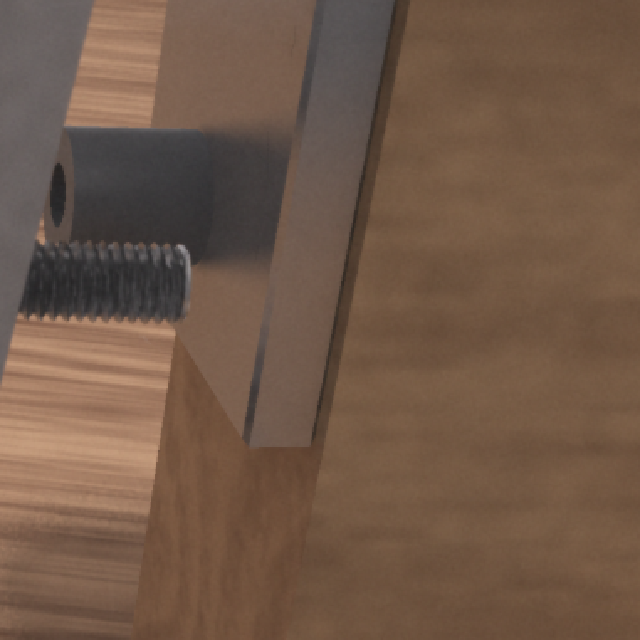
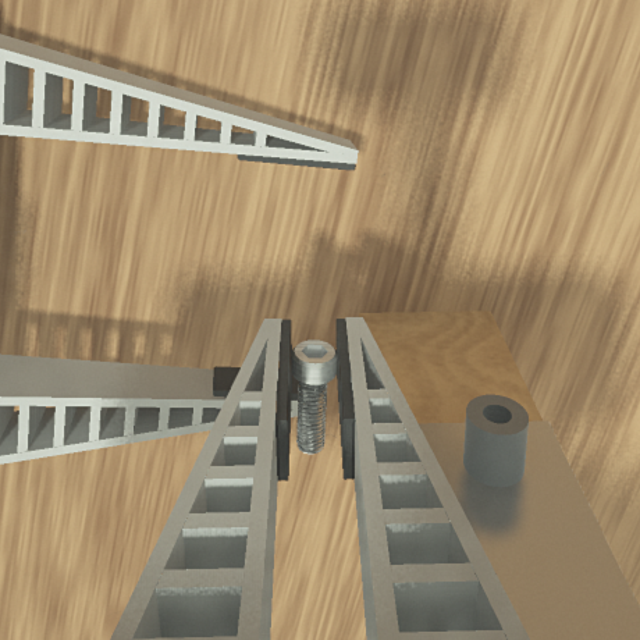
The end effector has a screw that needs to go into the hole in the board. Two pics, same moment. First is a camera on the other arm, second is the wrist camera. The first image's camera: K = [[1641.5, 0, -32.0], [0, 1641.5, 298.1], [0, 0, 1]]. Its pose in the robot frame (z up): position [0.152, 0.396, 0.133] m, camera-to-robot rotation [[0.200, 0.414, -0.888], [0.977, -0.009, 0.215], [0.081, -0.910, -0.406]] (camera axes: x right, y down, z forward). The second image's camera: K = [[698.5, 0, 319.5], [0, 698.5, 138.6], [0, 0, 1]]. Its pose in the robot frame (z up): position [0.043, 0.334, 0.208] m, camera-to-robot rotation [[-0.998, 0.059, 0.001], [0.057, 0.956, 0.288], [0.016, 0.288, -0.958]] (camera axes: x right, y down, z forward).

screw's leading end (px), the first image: (182,284)
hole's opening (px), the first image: (57,195)
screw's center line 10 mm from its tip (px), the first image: (46,280)
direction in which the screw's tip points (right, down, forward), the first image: [0.99, 0.03, 0.13]
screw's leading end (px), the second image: (310,444)
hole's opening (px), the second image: (497,413)
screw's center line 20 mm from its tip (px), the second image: (314,361)
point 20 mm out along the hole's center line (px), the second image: (503,334)
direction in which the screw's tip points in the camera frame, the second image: [-0.04, 0.96, 0.29]
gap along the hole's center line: 0 mm
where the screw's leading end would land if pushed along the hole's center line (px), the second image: (310,446)
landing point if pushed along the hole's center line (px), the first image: (186,284)
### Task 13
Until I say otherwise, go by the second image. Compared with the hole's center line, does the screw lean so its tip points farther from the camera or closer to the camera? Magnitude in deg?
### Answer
0°
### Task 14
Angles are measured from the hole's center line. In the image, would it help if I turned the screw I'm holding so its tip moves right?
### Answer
Yes
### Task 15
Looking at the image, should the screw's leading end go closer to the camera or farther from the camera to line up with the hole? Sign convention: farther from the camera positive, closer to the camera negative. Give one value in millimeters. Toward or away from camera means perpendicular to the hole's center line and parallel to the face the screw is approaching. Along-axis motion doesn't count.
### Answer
15
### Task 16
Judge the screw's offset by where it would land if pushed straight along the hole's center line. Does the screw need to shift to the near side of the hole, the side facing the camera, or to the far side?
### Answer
far
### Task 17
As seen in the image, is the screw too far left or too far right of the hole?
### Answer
Too far left
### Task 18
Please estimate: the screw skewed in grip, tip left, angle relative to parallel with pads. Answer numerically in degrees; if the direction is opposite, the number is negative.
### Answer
3
